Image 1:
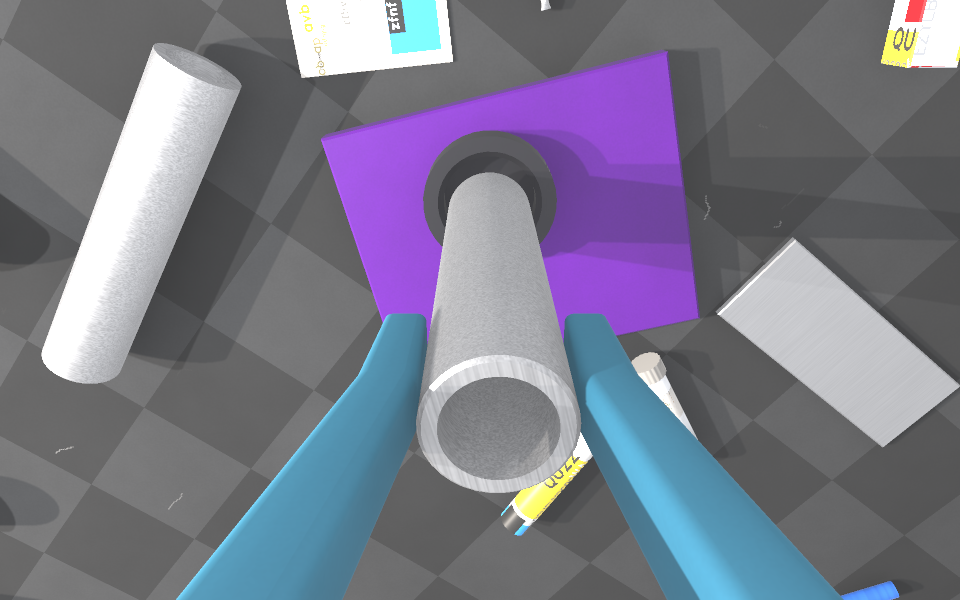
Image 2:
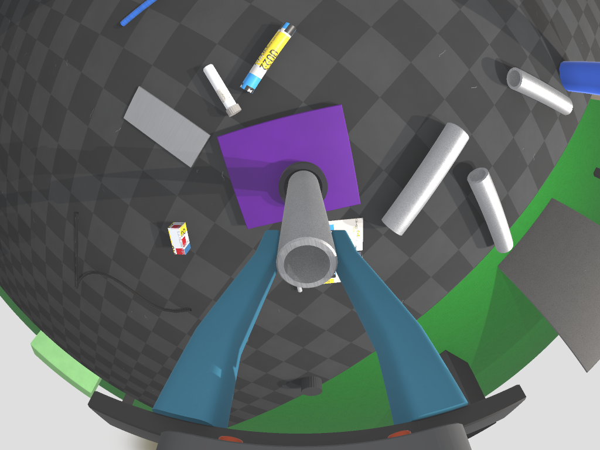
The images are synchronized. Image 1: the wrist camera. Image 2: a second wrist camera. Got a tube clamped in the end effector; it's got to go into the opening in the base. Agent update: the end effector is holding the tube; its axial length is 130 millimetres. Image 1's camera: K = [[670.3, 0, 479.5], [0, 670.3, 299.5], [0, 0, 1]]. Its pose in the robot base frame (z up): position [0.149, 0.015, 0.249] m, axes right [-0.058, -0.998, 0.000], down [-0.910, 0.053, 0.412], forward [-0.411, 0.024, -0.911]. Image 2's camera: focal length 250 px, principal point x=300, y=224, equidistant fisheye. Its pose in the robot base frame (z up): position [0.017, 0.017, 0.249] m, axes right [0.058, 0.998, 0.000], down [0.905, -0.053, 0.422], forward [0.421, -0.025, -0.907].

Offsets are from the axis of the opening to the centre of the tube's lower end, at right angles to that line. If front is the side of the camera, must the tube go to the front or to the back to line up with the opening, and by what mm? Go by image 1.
To the front, 2.8 mm.

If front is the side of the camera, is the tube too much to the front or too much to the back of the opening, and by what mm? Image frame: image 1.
Too much to the back, 2.8 mm.

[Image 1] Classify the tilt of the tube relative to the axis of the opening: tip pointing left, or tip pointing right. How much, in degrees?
0°

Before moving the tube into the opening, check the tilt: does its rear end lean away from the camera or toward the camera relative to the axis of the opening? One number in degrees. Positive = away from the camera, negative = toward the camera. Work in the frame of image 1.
0
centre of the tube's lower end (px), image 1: x=489, y=213
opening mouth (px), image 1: x=489, y=203
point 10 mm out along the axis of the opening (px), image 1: x=490, y=212
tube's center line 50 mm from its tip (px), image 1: x=491, y=264
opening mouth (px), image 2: x=303, y=187
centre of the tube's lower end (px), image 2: x=303, y=185
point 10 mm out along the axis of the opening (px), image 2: x=303, y=190
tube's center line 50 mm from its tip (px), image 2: x=304, y=204
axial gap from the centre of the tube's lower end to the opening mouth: 1.5 mm
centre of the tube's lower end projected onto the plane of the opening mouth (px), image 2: x=303, y=184
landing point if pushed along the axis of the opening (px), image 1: x=489, y=211
